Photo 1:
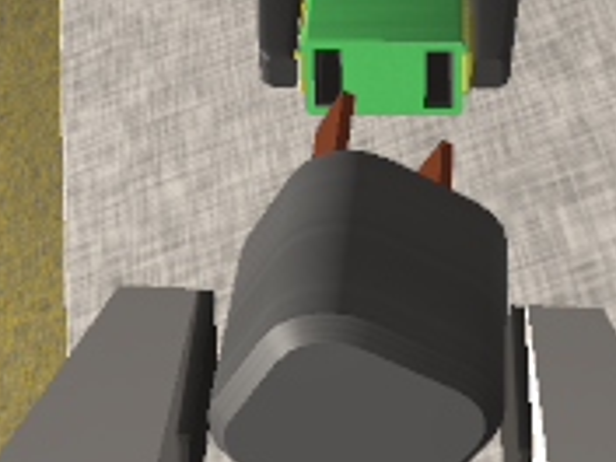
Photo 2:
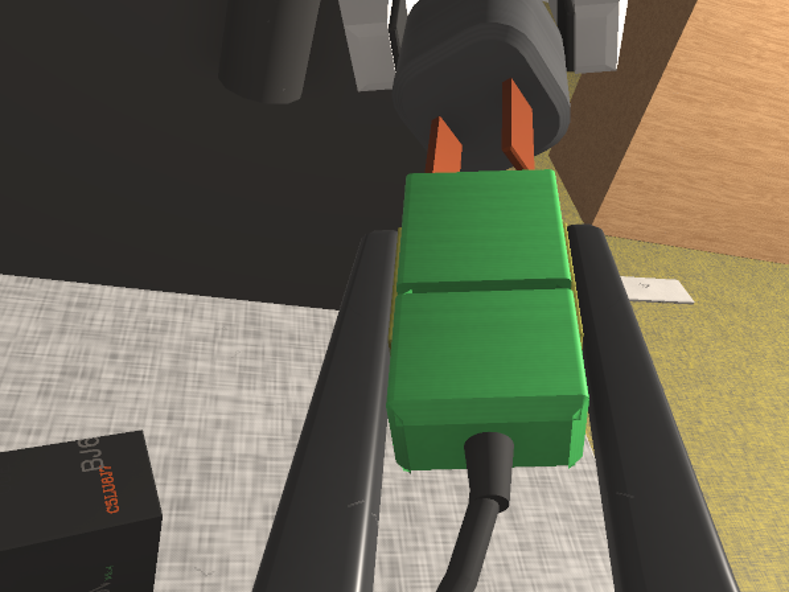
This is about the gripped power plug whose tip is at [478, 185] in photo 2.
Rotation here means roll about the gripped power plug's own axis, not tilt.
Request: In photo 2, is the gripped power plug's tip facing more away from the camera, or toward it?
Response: Toward

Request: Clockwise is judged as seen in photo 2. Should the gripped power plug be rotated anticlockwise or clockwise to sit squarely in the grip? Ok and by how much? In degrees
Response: 27.2° clockwise

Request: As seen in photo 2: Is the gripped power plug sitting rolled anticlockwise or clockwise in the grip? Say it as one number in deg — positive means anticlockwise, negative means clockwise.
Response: 27.2
